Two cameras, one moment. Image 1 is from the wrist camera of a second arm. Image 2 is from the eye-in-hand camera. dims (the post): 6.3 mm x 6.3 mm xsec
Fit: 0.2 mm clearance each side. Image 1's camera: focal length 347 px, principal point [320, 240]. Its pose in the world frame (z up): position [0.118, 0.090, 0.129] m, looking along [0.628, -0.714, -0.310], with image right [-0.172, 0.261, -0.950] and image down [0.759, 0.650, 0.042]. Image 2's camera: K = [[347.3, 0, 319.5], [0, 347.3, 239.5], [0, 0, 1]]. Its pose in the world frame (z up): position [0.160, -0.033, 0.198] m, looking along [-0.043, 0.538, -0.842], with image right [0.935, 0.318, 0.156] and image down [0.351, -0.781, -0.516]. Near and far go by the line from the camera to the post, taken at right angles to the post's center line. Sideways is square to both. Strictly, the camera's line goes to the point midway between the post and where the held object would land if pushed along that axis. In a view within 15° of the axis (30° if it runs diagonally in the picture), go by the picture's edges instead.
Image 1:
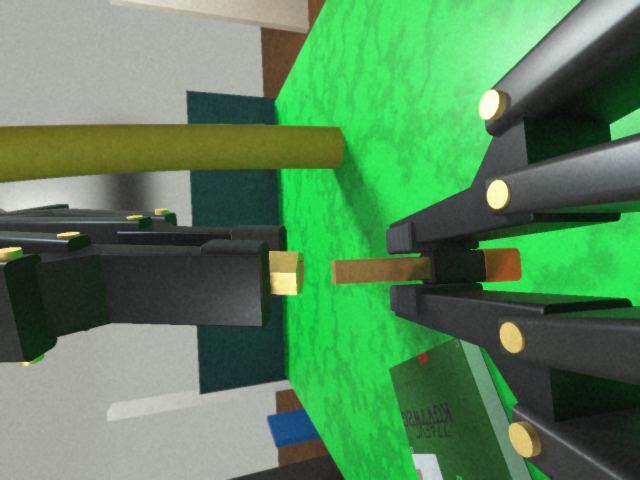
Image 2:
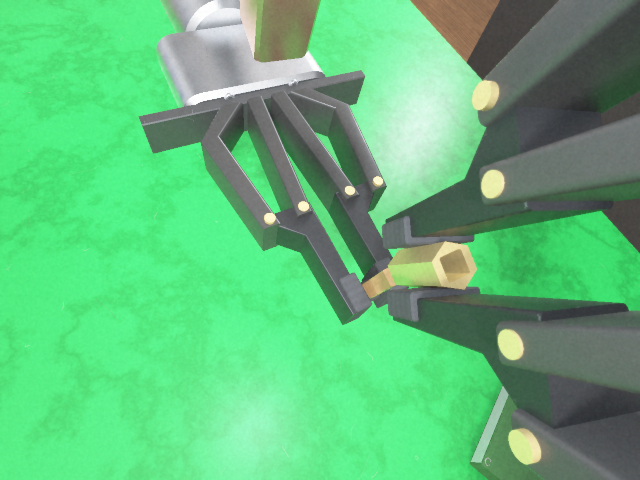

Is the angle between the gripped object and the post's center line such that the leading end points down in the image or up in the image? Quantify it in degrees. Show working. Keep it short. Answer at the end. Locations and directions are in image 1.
Leading end at [301, 273]
10 mm back along its center line: [264, 272]
If it were straight, that would be at [263, 275]
The difference has a component of 2.8 px up in the image
At about 3.76 px/mm, that's 2.8 / 3.76 = 0.7 mm
Its tail end leans asin(0.7 / 10) = 4° that way, so its leading end points down in the image
=> Down, 4 deg
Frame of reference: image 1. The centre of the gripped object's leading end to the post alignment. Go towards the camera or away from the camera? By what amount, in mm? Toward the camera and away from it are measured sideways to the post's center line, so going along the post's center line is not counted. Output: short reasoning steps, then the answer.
Image 1: leading end at [301, 273], post at [333, 272]
Image 2: leading end at [405, 268], post at [394, 275]
Let g be the gap along the axis, d the offset away from image 1's camera, and s the offset downward in image 1
s ≈ -0.1 mm
In image 1 it looks 8.7 mm out along the axis: 0.99 g + 0.15 d = 8.7
In image 2 it looks 0.0 mm across the axis (down is positive): 1.0 d + 0.09 s = 0.0
Solving: g = 8.8 mm, d = 0.0 mm
=> 0.0 mm
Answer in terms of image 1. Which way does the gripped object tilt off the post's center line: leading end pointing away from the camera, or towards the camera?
Towards
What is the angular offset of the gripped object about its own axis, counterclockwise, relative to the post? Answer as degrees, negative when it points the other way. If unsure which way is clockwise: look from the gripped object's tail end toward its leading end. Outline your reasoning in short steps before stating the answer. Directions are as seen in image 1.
Across its leading end, its midline runs from [300, 294] to [301, 252]
Matched to the post, that would run from [300, 294] to [301, 252]
So it's rolled about 0°
=> 0
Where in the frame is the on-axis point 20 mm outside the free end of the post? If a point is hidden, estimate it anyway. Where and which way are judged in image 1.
[258, 275]
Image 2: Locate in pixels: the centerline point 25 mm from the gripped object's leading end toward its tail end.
[454, 265]
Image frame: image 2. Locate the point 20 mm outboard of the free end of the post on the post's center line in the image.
[423, 258]
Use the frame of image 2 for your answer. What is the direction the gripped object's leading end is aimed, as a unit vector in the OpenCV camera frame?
[-0.24, 0.11, 0.96]
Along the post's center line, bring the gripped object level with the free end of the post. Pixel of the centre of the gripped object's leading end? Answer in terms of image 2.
[394, 275]
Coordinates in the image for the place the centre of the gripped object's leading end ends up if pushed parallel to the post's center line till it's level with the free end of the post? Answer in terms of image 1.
[333, 271]
